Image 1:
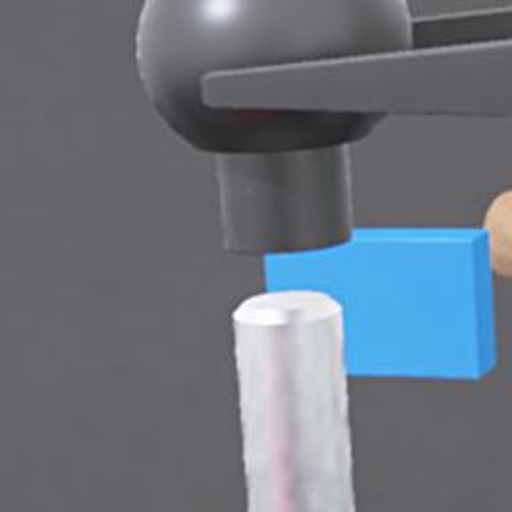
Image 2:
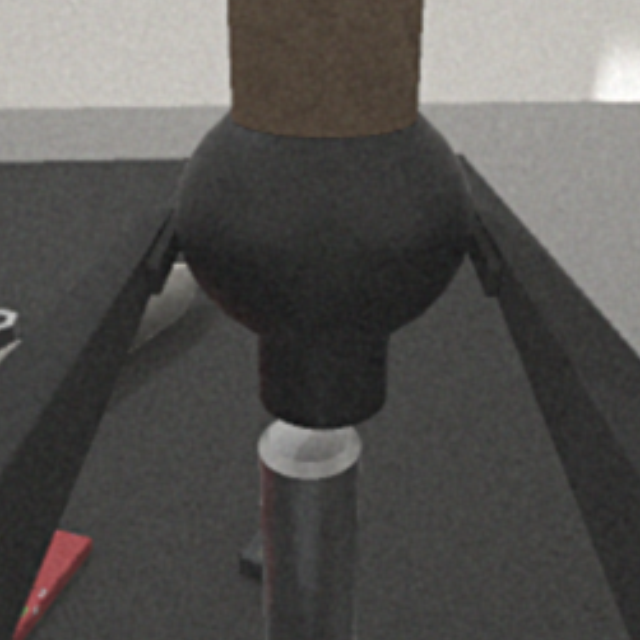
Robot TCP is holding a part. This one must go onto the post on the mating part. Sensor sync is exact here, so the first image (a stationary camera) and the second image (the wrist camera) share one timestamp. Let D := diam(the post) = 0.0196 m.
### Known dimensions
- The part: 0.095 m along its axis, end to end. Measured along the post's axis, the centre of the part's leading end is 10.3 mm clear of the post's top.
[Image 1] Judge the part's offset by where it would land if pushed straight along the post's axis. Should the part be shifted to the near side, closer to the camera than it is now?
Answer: Yes
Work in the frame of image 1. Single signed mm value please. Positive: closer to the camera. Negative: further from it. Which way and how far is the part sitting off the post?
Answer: -2.3
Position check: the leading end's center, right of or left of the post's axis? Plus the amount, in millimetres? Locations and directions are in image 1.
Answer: Right, 1.2 mm
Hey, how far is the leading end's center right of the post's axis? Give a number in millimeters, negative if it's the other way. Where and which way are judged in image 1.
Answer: 1.2
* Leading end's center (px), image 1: (289, 242)
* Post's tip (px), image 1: (286, 300)
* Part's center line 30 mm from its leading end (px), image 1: (277, 76)
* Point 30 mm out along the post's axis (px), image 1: (275, 136)
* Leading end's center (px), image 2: (323, 392)
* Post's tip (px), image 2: (309, 435)
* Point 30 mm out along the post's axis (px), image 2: (309, 295)
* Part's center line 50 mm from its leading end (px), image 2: (324, 129)
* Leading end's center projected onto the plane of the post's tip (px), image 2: (322, 437)
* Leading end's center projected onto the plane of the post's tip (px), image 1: (292, 297)
